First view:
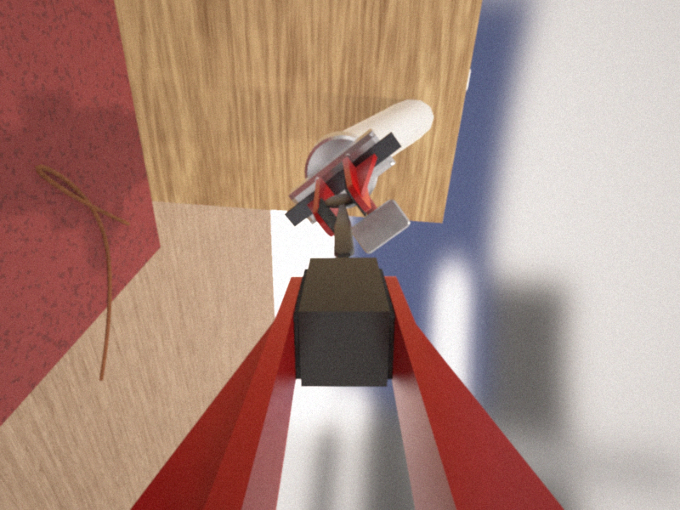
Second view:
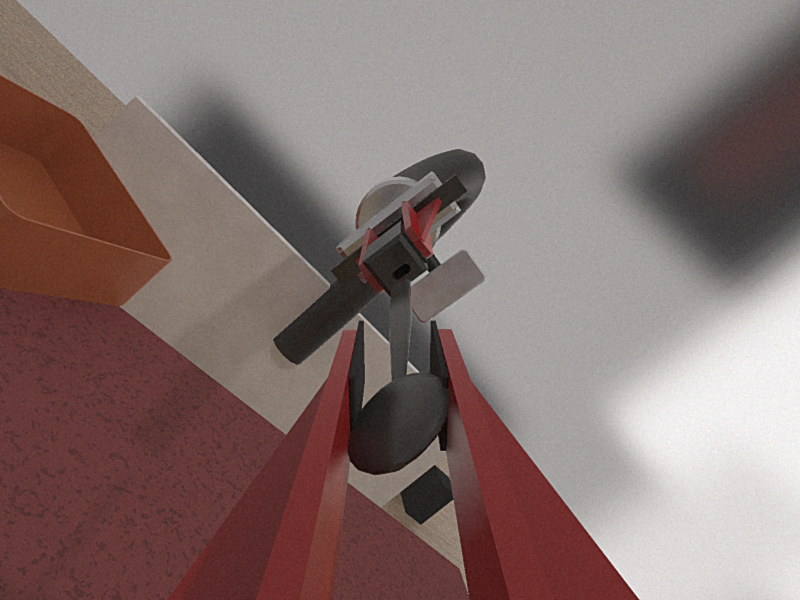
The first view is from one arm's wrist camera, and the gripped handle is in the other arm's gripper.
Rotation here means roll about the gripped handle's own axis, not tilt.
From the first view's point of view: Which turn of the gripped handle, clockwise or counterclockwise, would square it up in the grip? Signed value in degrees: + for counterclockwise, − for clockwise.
+27.9
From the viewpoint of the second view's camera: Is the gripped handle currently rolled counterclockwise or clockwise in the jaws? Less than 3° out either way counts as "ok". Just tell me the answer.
counterclockwise
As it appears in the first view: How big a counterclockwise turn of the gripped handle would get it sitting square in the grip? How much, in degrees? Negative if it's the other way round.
+27.9
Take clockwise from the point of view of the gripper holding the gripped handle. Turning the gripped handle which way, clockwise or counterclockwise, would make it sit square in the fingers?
clockwise
